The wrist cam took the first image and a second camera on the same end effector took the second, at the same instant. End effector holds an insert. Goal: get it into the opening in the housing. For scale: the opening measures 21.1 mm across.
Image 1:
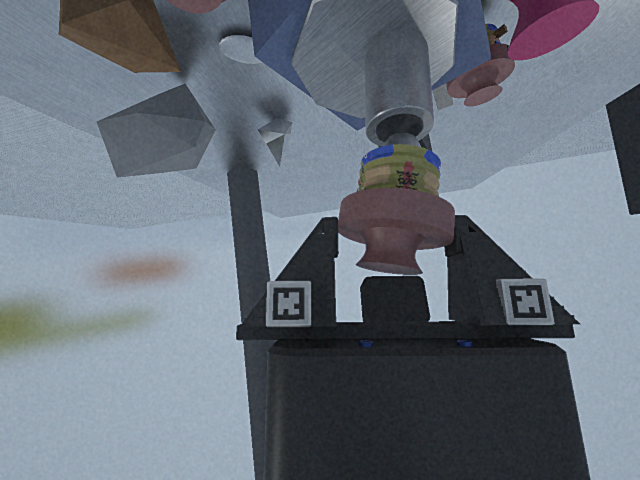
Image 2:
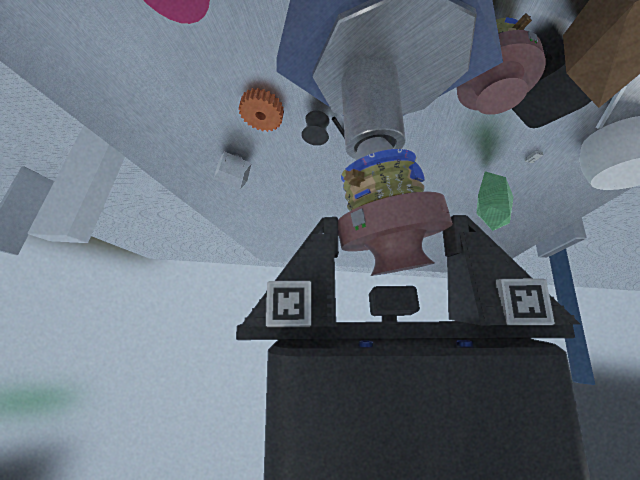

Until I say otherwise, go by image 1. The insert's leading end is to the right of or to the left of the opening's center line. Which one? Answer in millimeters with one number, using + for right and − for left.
+1.1

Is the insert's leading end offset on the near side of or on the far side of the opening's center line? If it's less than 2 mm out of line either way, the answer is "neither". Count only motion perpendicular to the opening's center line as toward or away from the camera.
Far side

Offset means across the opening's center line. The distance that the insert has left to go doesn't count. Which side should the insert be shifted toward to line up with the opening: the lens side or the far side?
the lens side

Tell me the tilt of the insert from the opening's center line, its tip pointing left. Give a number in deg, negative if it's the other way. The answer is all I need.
-8
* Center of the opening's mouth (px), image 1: (398, 129)
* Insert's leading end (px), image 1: (401, 141)
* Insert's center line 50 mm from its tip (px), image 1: (391, 241)
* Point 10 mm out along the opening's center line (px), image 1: (399, 149)
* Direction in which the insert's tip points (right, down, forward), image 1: [0.16, -0.96, 0.21]
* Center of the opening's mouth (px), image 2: (375, 146)
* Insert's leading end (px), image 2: (371, 145)
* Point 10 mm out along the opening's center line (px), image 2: (376, 164)
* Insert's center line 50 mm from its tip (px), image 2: (395, 243)
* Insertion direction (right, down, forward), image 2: [-0.04, -0.98, 0.20]
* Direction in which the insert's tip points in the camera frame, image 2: [-0.18, -0.96, 0.21]
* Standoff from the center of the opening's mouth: 2.5 mm
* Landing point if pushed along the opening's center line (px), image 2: (371, 141)
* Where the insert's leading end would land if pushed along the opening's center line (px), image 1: (401, 137)

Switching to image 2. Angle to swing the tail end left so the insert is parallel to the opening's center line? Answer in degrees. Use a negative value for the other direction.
+8

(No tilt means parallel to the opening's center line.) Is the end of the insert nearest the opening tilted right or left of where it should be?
left
